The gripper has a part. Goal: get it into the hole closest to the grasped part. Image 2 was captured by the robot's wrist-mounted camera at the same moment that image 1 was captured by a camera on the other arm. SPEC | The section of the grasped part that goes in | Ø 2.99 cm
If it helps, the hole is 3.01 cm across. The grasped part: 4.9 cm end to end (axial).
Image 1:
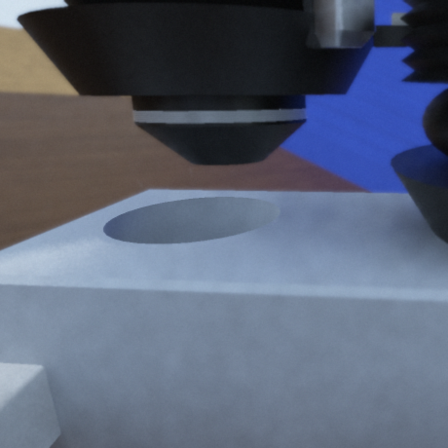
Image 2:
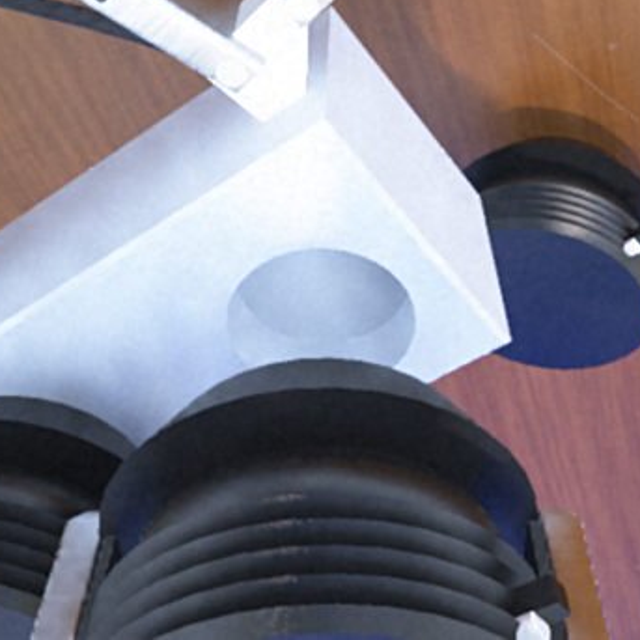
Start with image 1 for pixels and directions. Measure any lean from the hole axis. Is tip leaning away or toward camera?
toward

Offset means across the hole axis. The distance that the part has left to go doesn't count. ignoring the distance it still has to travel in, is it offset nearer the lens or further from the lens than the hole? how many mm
further from the lens, 4 mm

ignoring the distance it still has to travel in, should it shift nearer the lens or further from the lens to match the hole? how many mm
nearer the lens, 4 mm

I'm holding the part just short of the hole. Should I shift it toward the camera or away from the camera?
I should shift it toward the camera.

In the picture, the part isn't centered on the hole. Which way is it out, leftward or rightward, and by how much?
Rightward, 7 mm
